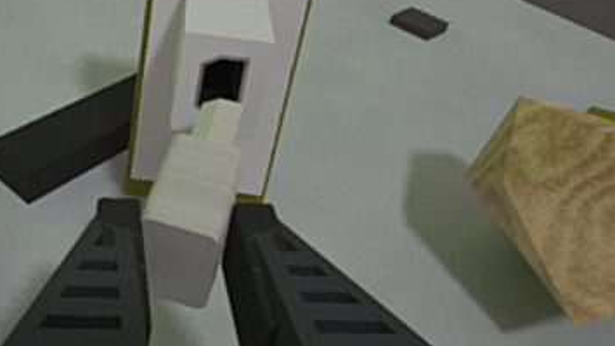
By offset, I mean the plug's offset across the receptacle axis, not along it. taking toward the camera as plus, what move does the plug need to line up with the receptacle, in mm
+3.7 mm

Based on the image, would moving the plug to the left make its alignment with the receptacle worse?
Yes

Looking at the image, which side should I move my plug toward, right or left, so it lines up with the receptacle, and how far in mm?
Right, 0.6 mm

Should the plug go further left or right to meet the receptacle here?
right

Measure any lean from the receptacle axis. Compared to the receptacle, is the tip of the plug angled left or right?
Right.

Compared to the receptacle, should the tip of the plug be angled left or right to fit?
Left.
